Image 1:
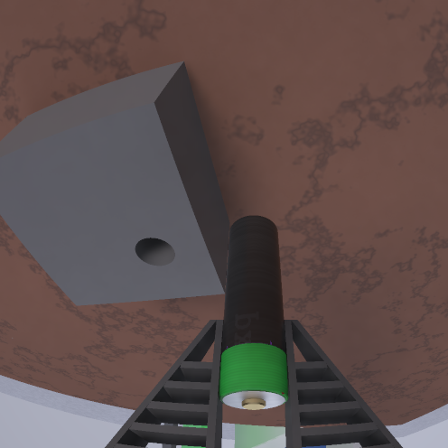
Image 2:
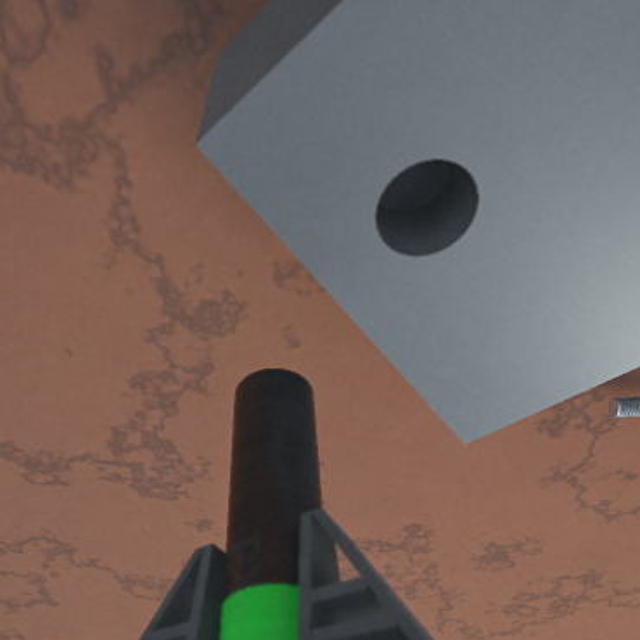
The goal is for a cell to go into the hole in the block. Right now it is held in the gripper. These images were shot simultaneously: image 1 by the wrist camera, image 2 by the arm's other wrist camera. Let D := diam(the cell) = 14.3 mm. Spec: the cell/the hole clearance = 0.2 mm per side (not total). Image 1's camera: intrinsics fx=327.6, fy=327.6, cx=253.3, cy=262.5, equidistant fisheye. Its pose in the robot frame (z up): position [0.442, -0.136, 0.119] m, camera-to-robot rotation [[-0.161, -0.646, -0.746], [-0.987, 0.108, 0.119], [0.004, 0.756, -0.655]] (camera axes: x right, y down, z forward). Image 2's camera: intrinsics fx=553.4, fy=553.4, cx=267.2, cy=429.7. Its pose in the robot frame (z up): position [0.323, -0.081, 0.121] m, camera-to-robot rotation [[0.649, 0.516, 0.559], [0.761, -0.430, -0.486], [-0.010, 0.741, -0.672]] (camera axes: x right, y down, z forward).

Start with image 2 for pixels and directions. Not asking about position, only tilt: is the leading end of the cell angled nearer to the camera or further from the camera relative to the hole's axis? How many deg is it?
Nearer, 1 deg

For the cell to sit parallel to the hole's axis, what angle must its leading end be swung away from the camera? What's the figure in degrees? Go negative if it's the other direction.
1

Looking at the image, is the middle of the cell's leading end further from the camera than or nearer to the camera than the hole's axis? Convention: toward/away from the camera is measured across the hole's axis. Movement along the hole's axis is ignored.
Further

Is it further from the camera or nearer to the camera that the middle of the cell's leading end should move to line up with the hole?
Nearer
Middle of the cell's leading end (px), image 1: (253, 232)
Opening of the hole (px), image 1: (154, 252)
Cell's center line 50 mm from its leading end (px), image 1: (253, 401)
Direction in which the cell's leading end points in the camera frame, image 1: [0.00, -0.75, 0.66]
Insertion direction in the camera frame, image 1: [0.00, -0.76, 0.65]
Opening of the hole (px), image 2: (426, 211)
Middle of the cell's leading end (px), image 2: (274, 396)
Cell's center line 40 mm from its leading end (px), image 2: (276, 609)
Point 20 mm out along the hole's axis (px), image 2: (456, 289)
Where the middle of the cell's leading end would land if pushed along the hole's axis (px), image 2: (274, 371)
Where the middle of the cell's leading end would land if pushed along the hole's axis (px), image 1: (253, 217)

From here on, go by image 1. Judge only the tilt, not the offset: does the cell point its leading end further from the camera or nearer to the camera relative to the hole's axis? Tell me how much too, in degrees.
Further, 1 deg
